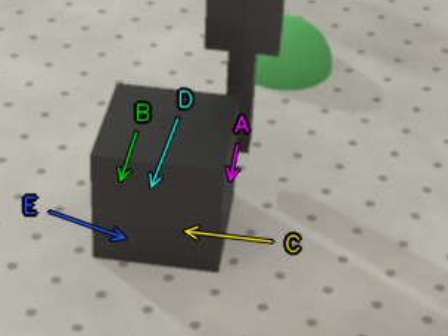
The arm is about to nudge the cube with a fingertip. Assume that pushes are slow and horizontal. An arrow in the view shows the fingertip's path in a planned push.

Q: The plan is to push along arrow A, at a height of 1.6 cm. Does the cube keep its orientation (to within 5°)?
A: No.
